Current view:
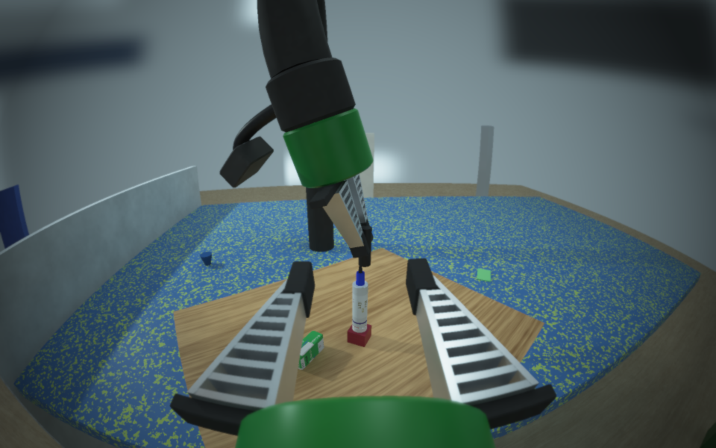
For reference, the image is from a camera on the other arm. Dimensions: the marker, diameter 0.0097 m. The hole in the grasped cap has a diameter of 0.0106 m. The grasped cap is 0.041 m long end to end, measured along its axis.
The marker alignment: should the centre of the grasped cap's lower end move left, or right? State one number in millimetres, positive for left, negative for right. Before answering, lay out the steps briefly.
Lower end at x=364, y=264, marker at x=360, y=264
Gap along the axis ≈ 0.3 mm
Pushed straight on, it lands at x=364, y=264
Its miss has a component of 4.0 px right
Scale that way ≈ 0.95 px/mm
Offset = 4.0 / 0.95 = 4.2 mm
So: 4.2
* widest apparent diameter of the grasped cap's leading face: 12 px
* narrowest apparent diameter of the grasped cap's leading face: 5 px
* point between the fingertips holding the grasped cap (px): x=363, y=247
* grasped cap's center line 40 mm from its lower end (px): x=365, y=228
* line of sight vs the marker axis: 62°
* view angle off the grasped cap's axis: 64°
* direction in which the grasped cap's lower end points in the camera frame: [-0.02, 0.95, 0.30]
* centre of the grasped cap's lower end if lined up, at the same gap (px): x=360, y=264
